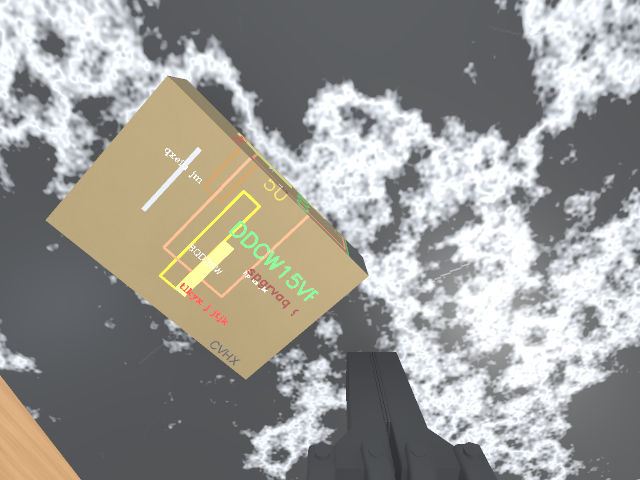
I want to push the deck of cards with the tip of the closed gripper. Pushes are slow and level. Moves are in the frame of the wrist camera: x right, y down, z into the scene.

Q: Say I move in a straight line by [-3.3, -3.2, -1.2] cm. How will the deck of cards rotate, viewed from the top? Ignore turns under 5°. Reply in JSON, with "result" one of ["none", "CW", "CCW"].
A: {"result": "none"}

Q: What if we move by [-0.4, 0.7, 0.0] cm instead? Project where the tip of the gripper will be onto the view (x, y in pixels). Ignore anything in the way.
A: [361, 386]
